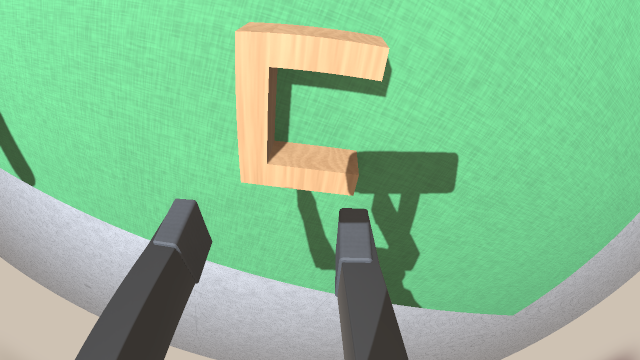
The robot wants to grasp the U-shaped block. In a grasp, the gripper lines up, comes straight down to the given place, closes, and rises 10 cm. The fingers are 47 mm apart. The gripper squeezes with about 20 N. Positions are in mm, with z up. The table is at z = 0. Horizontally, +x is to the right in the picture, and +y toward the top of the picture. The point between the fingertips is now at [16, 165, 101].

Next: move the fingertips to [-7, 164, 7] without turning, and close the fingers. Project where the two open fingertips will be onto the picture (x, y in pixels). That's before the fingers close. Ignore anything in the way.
[225, 107] and [299, 107]

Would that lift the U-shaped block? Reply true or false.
true

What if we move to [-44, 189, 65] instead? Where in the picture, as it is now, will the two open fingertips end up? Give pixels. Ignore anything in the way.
[111, 120] and [192, 116]

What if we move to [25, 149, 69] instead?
[254, 194] and [356, 198]

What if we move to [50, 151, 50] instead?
[310, 167] and [403, 171]

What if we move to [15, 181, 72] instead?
[215, 139] and [335, 141]

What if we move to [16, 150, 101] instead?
[216, 247] and [335, 255]

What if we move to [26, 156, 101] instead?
[235, 238] and [363, 245]

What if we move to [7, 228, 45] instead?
[205, 11] and [318, 4]
